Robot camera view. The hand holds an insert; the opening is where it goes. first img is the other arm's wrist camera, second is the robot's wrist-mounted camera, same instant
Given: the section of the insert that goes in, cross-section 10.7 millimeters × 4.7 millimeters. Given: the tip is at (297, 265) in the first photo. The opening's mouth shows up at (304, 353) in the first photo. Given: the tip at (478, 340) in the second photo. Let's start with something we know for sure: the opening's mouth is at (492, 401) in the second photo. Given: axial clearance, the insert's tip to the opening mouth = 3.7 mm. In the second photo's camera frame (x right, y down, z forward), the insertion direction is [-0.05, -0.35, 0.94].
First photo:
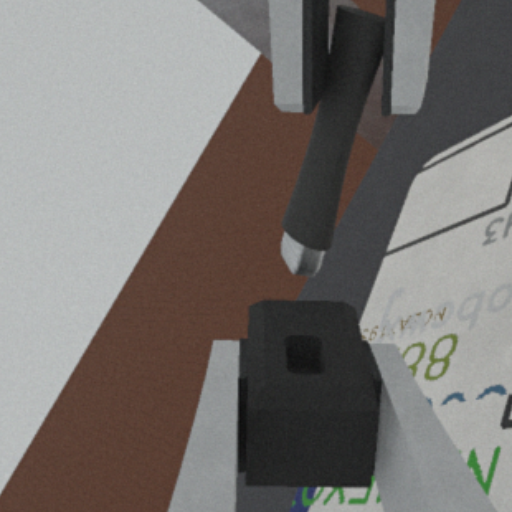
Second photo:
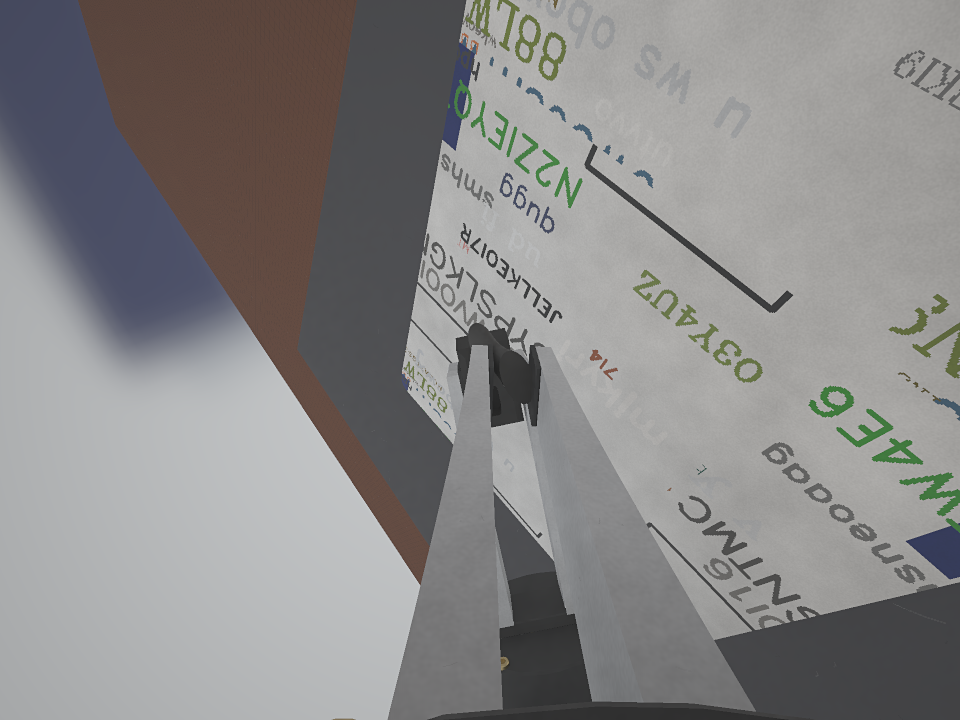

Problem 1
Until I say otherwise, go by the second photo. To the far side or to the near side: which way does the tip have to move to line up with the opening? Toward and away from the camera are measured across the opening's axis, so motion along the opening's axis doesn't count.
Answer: Far side
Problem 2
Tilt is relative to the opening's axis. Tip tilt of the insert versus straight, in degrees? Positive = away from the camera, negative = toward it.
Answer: +3°
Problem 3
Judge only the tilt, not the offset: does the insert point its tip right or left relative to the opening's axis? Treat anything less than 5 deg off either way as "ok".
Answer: Left
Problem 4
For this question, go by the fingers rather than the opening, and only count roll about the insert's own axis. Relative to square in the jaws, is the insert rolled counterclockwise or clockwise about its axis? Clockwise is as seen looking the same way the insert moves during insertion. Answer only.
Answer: Counterclockwise
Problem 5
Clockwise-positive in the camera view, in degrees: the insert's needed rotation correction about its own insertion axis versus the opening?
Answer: 11°
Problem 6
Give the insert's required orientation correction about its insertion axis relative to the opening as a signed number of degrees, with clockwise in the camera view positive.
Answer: 11°
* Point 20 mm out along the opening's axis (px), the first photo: (312, 227)
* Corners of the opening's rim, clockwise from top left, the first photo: (284, 335), (320, 335), (326, 374), (287, 373)
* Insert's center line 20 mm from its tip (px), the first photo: (328, 151)
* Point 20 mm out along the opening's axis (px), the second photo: (497, 428)
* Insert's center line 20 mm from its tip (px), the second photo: (494, 356)
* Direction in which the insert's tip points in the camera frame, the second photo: [-0.24, -0.26, 0.93]
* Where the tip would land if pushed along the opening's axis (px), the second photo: (477, 337)
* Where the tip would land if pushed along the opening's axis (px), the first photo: (296, 284)
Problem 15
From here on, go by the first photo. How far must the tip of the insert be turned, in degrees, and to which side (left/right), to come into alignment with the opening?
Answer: 12 degrees, right
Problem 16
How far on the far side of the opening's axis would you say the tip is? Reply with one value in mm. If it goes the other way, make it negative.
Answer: 24.3
